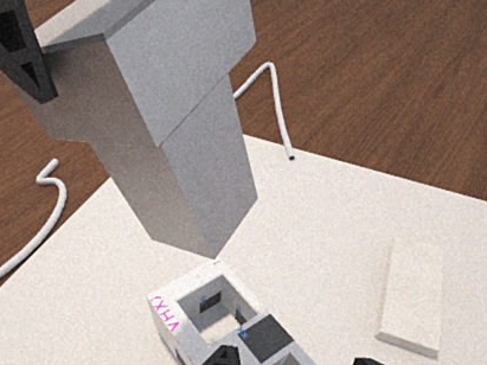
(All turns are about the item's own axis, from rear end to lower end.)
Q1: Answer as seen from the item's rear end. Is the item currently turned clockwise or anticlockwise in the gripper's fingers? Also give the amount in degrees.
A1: Anticlockwise, 12°
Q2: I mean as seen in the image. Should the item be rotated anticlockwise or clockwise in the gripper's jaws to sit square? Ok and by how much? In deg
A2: Clockwise, 12°
